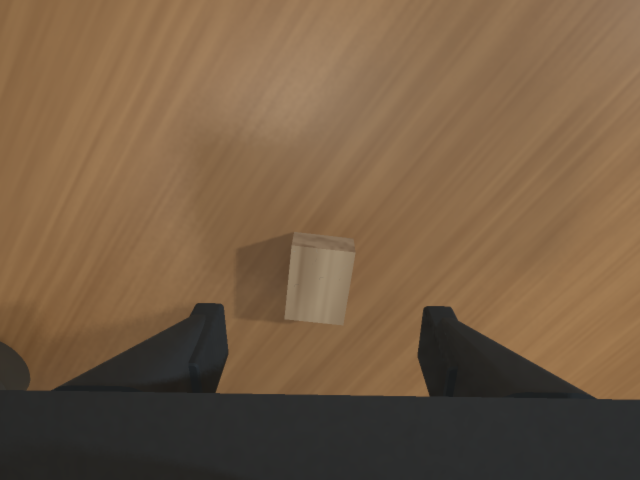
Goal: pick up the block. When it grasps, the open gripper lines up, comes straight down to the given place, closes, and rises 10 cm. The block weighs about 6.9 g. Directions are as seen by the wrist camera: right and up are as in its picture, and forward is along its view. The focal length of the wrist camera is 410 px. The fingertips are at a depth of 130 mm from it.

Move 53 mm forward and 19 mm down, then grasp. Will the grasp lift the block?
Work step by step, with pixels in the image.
Open fingertips: (254, 347) and (391, 348)
Their height above the table: 9 mm
Way in: clear.
Between the pads: nothing. They close 7 mm to the side of it.
Answer: No
